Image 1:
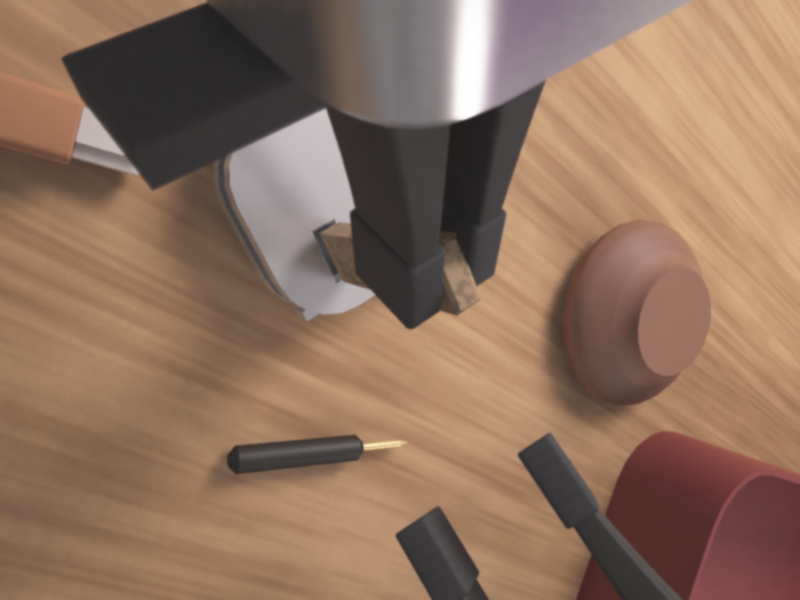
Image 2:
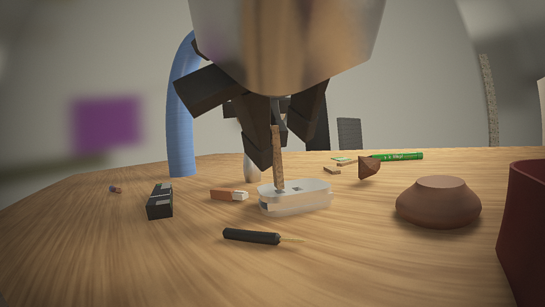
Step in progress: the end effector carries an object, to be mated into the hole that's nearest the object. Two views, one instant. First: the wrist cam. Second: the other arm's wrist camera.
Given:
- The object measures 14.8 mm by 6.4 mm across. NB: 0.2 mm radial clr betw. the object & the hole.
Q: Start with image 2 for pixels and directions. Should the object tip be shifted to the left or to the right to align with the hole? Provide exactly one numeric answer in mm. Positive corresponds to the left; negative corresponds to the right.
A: +0.1
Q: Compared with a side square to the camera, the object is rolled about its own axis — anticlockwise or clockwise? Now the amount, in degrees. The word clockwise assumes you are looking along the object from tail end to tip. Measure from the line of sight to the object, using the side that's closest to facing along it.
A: Hard to tell from this view: probably between 7° clockwise and 22° anticlockwise. A closer look or another angle would help.
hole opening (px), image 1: x=335, y=251
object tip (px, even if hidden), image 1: x=340, y=252
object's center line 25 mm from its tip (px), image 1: x=382, y=260
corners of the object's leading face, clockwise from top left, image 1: x=322, y=234, x=336, y=226, x=357, y=268, x=343, y=277
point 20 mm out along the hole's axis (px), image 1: x=367, y=257
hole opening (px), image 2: x=279, y=191
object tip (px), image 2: x=279, y=188
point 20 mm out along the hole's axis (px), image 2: x=277, y=169
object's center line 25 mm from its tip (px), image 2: x=276, y=161
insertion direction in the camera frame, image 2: [0.10, 0.99, 0.07]
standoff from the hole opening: 3.1 mm
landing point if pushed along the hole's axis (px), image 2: x=279, y=191
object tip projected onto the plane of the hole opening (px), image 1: x=335, y=251
